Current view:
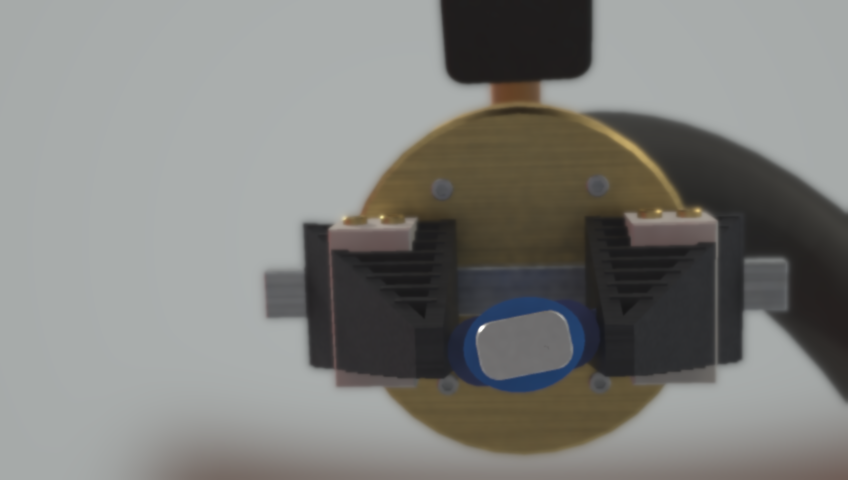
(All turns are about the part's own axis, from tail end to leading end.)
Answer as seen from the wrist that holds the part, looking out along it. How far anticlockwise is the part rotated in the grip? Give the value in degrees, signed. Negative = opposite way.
-10
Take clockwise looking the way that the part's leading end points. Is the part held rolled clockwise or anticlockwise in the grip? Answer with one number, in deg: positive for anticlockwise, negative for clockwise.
-10
